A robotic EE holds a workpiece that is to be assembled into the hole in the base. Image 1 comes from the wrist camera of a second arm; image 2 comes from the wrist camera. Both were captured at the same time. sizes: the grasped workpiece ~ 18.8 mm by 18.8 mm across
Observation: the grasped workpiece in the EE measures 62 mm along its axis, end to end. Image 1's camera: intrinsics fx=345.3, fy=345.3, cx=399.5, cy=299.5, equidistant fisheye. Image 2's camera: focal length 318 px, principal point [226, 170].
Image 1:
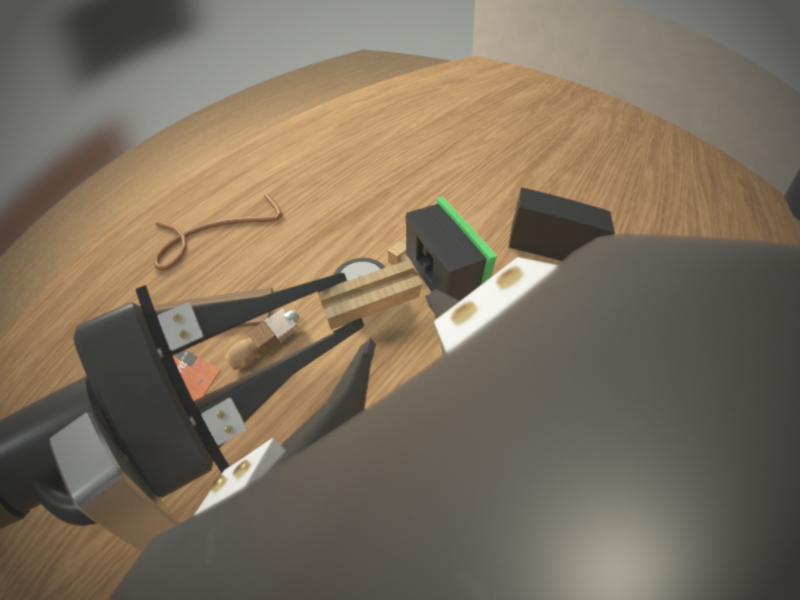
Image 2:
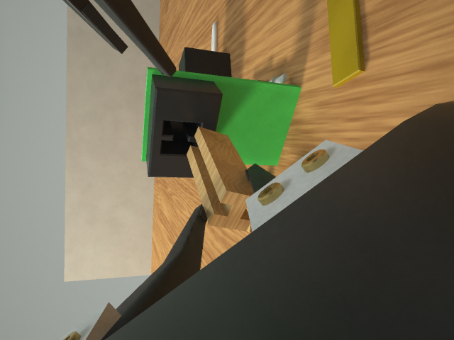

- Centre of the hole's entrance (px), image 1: [424, 259]
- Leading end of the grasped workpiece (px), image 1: [414, 278]
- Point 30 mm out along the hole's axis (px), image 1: [379, 274]
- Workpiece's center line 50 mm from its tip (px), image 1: [341, 305]
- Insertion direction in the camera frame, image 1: [0.91, -0.34, 0.24]
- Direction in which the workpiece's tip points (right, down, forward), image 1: [0.91, -0.34, 0.24]
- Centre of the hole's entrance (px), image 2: [181, 139]
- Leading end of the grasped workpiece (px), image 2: [207, 144]
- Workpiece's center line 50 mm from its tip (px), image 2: [229, 196]
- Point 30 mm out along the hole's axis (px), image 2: [189, 165]
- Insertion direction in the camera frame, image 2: [-0.26, -0.53, 0.81]
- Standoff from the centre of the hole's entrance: 7 mm
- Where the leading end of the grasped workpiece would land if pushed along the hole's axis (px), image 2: [205, 139]
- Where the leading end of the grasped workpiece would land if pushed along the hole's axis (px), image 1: [423, 275]

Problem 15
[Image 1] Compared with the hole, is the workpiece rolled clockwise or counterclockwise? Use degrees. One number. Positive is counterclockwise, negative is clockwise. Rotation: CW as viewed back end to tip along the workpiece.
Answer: -14

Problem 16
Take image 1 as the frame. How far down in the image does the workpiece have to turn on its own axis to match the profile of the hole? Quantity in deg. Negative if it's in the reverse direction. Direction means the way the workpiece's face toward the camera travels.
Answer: -14

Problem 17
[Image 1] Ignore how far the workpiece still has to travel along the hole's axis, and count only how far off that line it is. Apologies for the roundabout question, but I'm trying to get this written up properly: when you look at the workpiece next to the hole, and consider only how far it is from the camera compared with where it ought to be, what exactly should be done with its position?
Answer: Move it closer to the camera

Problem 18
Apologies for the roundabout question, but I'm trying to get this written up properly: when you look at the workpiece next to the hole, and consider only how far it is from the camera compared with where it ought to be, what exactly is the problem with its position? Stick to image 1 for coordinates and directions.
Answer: It's too far from the camera

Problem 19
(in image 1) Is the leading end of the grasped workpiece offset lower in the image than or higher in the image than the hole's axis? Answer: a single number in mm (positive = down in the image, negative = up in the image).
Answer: 10

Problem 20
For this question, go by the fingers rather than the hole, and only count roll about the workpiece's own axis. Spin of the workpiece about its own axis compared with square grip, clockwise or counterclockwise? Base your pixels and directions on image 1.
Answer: Counterclockwise

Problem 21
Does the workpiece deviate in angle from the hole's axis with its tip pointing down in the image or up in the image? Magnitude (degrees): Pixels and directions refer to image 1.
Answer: 0°

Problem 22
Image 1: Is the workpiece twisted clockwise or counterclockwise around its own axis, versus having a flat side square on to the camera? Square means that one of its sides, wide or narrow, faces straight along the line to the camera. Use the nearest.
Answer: Counterclockwise

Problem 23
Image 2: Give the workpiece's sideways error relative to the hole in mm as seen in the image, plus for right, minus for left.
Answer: +13 mm

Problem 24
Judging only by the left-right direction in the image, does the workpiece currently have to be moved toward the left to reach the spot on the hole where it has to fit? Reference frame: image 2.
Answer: Yes
